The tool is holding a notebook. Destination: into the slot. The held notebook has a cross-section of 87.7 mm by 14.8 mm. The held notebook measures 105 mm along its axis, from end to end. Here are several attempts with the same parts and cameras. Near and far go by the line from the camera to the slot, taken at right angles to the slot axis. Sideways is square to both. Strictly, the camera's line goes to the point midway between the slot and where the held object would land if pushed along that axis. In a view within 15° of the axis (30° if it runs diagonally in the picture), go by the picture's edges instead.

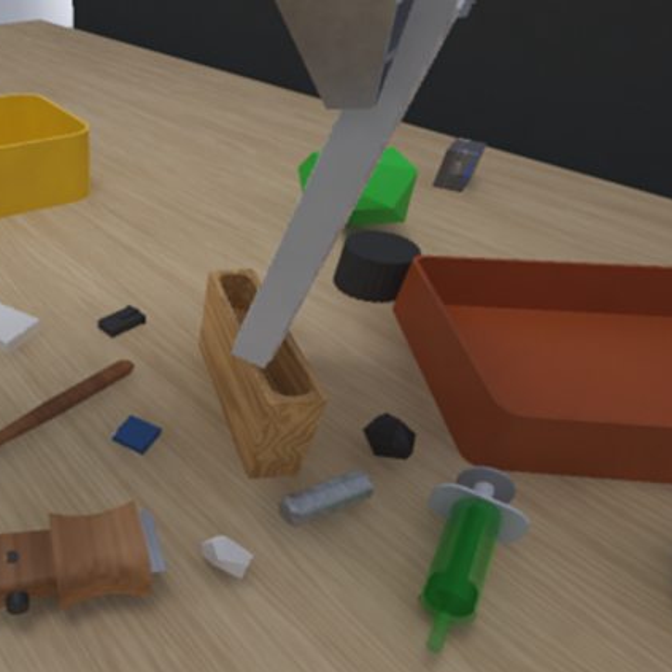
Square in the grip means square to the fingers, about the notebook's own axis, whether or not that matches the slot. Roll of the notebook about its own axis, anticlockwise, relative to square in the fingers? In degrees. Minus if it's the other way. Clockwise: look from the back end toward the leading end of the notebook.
6
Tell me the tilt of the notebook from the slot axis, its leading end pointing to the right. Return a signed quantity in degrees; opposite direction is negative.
-11

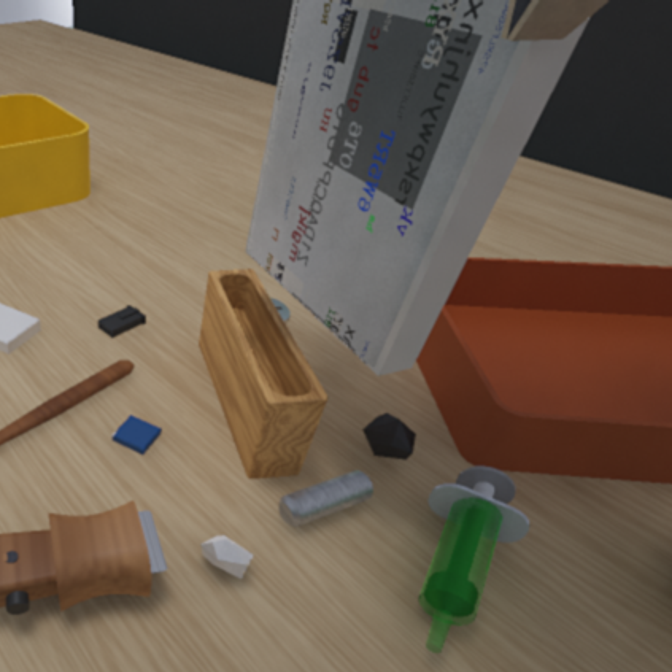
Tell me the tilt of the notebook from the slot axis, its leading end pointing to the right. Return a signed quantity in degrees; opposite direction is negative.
0

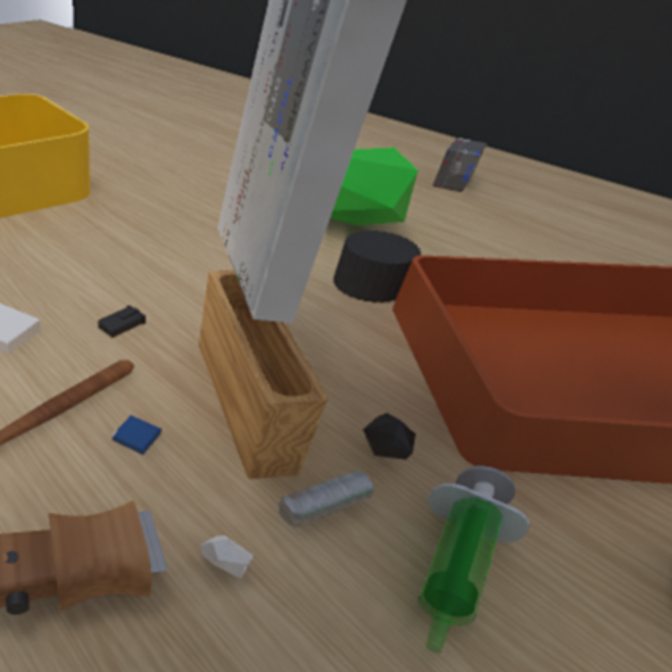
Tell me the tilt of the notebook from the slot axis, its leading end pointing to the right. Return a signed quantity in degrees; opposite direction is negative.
-4

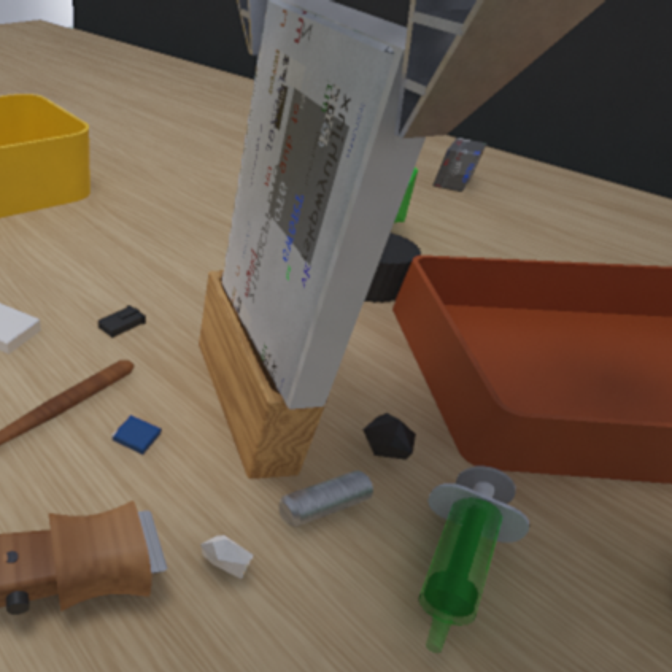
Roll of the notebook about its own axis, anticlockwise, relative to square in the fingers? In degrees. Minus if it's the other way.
-4
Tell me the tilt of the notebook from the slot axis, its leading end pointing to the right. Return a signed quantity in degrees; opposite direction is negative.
0

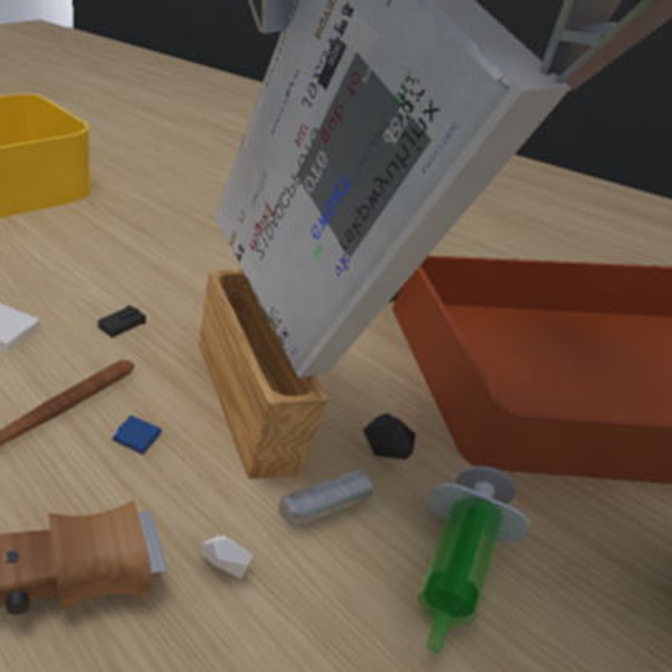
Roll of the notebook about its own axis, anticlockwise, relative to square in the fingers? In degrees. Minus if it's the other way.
-14
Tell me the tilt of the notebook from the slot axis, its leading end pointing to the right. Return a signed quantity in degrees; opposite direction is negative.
-12

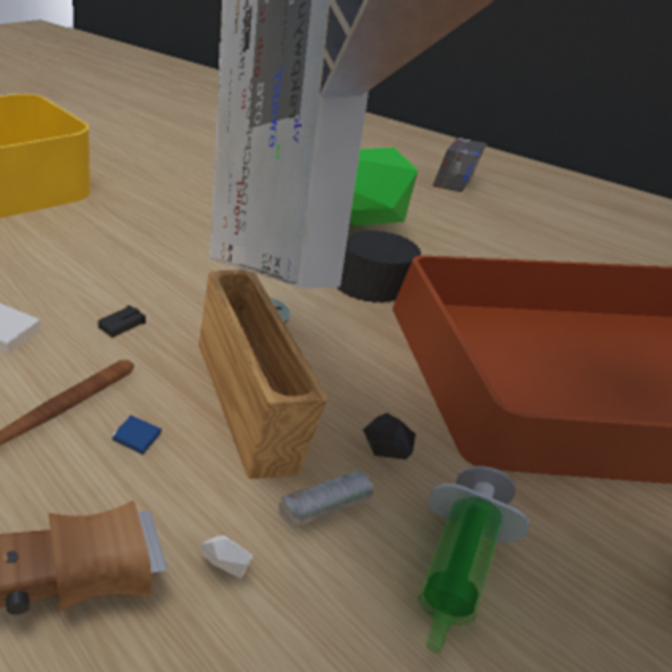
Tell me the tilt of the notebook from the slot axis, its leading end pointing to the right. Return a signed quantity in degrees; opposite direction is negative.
7

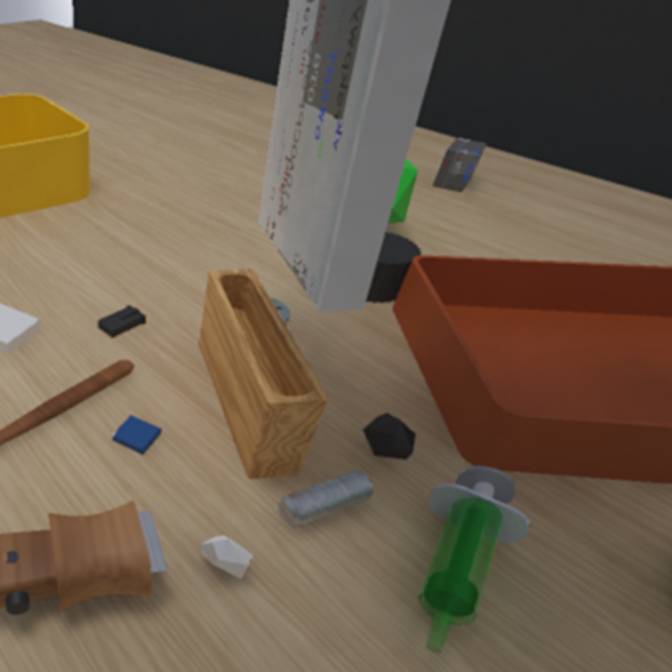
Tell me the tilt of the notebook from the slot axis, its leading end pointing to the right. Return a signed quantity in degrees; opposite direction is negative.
4
